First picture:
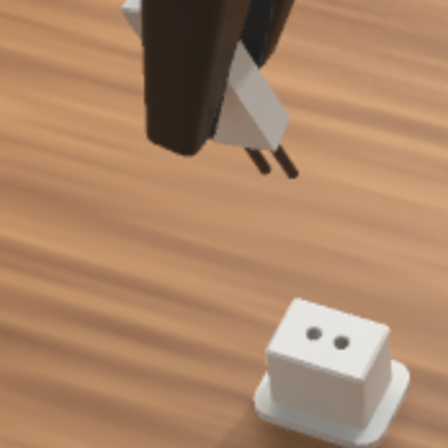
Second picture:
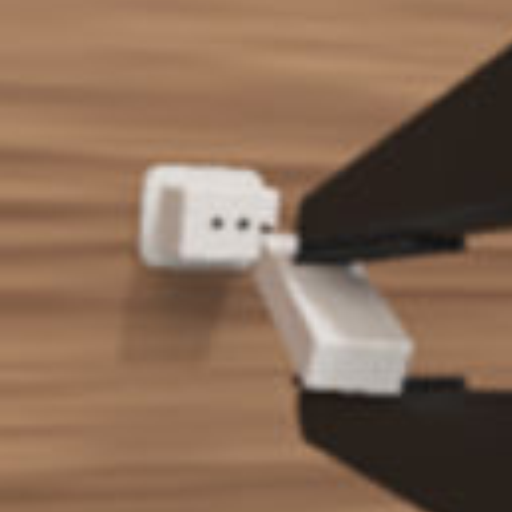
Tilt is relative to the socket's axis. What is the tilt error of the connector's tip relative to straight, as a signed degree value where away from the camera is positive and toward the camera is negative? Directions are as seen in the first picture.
+7°
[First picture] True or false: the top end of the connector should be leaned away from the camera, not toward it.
True
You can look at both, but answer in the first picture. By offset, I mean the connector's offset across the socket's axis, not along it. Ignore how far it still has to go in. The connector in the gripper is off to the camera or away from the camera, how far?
Away from the camera, 4 mm.
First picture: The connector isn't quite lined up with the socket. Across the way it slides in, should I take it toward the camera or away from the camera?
toward
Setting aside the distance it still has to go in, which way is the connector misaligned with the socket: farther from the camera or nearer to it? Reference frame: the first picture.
Farther
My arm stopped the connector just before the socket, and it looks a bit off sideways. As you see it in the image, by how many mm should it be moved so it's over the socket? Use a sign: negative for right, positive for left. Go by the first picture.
-4 mm
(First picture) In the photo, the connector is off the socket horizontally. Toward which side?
The left side
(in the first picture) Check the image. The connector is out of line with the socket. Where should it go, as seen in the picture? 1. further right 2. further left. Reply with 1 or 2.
1
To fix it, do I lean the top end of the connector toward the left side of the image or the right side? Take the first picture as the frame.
Right side
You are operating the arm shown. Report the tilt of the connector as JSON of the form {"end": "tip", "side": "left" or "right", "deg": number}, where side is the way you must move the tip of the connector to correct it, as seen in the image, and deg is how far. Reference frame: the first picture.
{"end": "tip", "side": "left", "deg": 18}
